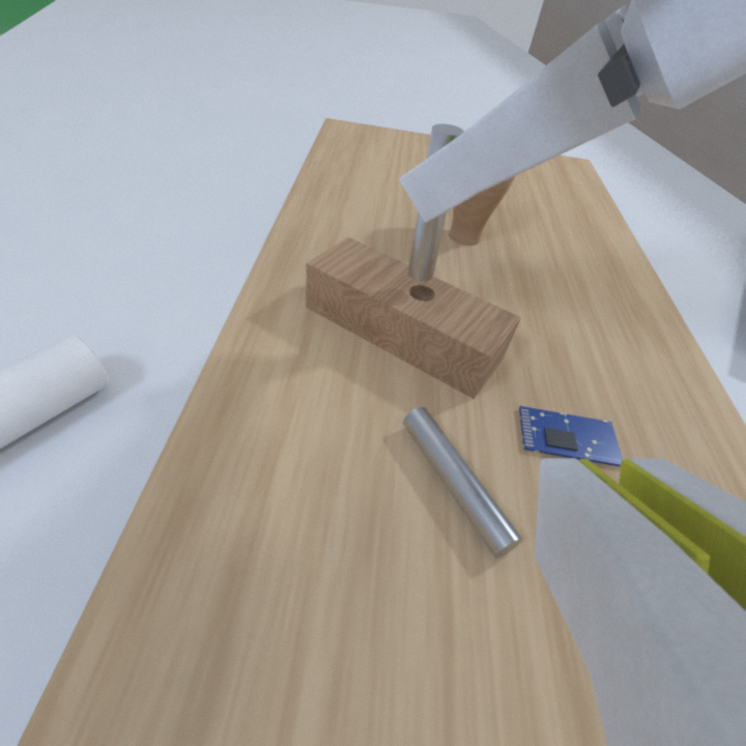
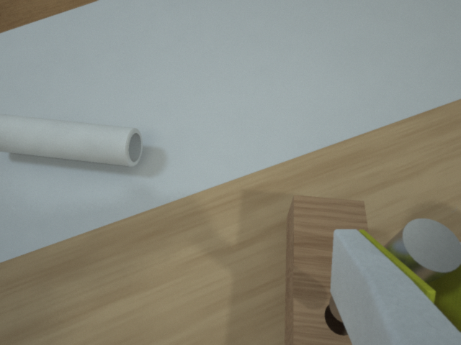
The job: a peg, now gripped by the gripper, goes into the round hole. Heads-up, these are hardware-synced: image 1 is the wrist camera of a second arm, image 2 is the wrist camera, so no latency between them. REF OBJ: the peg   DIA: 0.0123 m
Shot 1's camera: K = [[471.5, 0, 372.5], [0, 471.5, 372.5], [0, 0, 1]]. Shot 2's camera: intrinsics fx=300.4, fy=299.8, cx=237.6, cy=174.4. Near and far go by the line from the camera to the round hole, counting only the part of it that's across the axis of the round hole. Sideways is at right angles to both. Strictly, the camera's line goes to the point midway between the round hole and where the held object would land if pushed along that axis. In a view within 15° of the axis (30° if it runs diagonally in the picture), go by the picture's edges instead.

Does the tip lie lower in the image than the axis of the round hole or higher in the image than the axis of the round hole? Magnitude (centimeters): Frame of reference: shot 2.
higher, 0.3 cm

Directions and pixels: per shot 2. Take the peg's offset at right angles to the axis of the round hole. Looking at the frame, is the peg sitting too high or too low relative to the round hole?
Too high

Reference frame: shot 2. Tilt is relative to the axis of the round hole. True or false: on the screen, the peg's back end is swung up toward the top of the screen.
True

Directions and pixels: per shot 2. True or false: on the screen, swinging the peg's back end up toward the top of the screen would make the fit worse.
True

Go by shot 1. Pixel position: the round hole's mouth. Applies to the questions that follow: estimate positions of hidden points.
[422, 293]

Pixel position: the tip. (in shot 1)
[420, 274]

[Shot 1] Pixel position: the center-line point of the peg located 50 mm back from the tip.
[440, 167]

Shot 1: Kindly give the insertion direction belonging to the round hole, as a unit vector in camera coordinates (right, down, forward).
[-0.12, 0.69, 0.71]

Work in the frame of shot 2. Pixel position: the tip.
[345, 306]

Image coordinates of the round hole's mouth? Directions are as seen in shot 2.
[340, 317]

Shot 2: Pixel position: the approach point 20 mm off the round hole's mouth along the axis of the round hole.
[356, 309]

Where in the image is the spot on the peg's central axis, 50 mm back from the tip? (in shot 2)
[402, 265]

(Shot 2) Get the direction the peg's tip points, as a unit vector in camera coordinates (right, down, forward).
[0.00, 0.57, 0.82]

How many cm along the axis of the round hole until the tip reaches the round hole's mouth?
1.0 cm

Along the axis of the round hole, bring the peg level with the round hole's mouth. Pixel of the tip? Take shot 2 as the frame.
[337, 310]

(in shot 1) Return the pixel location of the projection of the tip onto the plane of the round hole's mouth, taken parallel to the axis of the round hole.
[416, 291]

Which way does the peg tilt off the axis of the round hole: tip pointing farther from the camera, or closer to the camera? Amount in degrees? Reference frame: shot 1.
closer, 1°

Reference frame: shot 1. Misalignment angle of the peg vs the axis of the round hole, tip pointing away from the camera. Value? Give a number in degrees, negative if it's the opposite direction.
-1
